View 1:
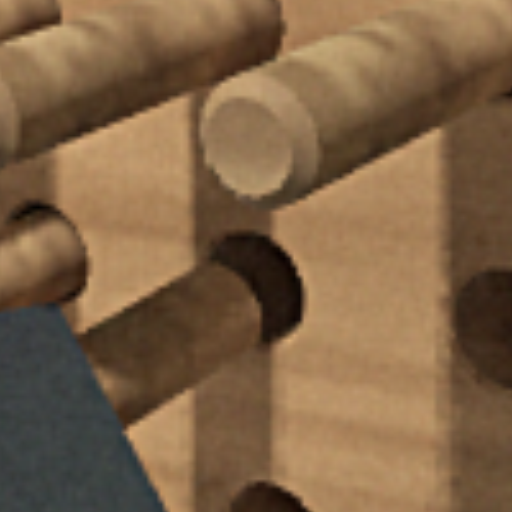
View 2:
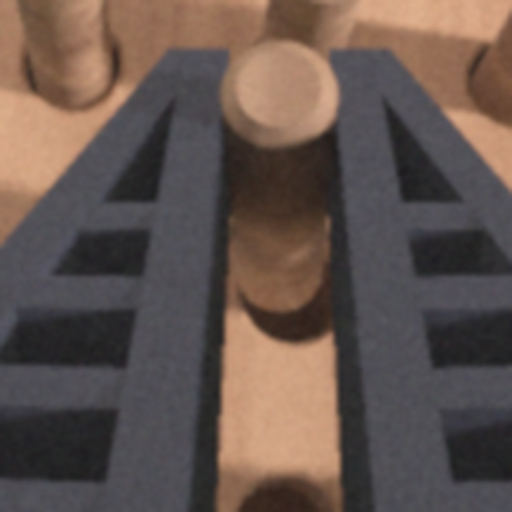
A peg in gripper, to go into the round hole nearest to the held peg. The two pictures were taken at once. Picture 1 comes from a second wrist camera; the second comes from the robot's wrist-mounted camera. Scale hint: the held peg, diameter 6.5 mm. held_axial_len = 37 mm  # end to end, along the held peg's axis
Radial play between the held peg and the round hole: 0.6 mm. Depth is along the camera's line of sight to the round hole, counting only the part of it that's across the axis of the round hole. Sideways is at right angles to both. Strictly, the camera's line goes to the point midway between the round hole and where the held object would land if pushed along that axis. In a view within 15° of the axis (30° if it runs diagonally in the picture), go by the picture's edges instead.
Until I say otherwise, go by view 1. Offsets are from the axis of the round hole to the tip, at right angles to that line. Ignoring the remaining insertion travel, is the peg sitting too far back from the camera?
Yes.
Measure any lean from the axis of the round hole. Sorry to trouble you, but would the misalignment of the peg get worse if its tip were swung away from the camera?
No
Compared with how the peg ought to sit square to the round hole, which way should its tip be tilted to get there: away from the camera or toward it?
Away from the camera
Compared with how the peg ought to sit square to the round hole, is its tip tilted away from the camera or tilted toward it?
Toward it
